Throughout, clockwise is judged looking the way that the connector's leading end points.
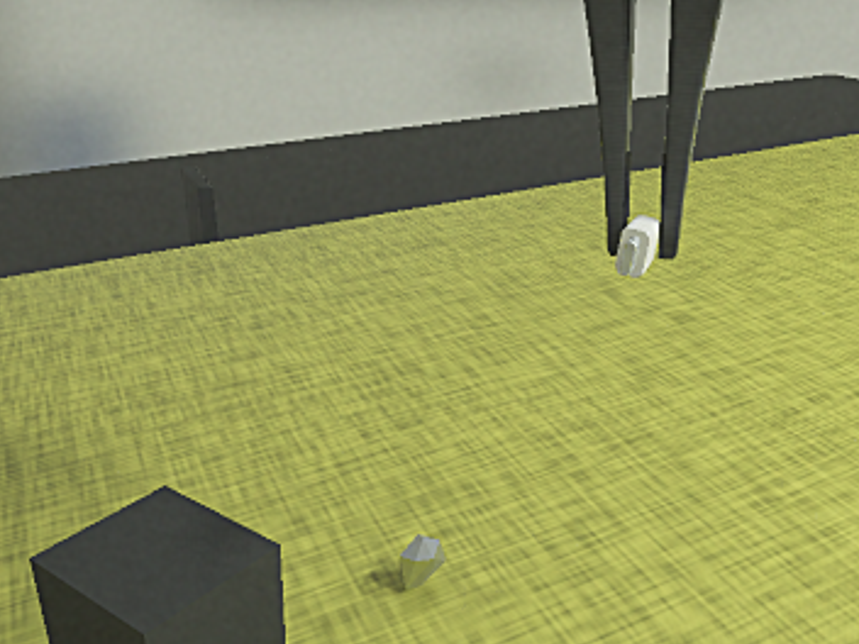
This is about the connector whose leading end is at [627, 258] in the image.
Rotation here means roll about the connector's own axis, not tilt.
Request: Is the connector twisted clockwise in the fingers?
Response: no
